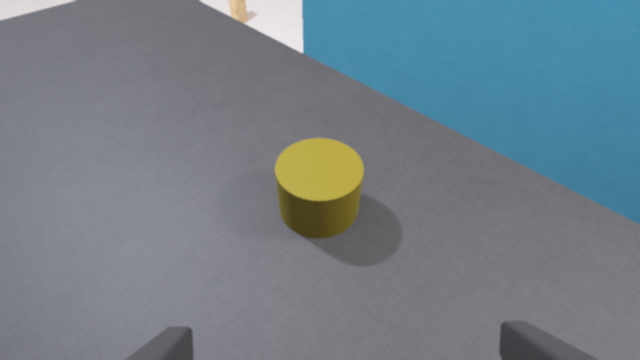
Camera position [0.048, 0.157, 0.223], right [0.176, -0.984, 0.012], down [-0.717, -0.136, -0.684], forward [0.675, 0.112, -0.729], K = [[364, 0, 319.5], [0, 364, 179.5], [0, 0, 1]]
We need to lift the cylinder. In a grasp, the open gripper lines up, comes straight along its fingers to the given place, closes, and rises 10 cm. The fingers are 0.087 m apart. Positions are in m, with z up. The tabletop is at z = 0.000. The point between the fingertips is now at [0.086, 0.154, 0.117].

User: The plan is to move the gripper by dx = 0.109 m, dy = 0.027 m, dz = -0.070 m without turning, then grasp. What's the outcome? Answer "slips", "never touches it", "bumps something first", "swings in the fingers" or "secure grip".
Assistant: never touches it

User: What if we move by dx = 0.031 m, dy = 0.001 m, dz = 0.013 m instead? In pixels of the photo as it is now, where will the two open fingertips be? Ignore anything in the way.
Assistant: [219, 227] and [495, 224]

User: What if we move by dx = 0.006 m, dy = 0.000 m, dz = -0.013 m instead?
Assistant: [210, 341] and [481, 336]

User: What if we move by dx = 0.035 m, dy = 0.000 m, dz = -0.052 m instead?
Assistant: [253, 305] and [445, 302]
